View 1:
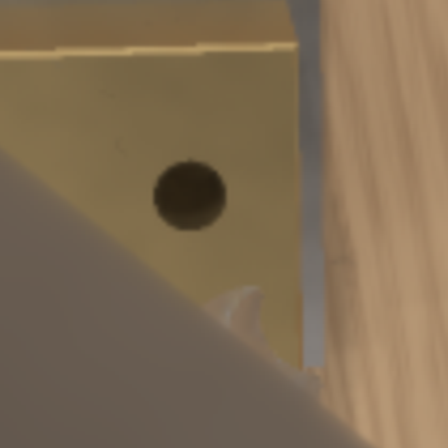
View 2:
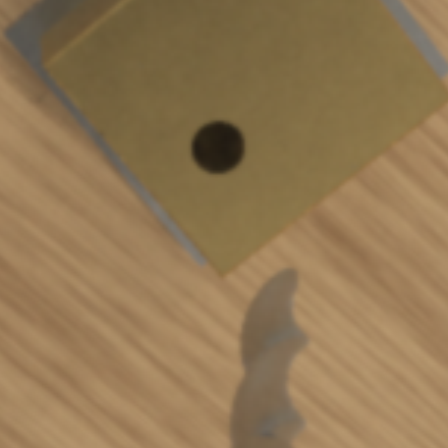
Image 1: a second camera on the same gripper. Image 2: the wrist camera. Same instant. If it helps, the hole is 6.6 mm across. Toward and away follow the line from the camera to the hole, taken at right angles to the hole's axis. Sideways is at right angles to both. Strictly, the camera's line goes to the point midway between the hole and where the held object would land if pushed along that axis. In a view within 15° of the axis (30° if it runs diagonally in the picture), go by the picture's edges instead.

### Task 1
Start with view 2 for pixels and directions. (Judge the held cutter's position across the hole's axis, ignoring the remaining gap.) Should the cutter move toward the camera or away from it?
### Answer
toward

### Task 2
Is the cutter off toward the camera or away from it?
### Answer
away

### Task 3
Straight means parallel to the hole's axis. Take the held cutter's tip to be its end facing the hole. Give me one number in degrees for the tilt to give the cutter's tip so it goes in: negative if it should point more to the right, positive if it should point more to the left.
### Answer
+11.6°
